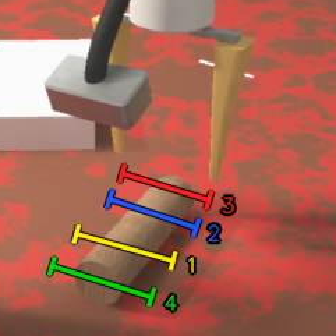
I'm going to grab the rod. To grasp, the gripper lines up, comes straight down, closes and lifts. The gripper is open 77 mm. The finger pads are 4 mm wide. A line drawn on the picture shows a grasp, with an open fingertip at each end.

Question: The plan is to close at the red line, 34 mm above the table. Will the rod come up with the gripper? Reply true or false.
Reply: false
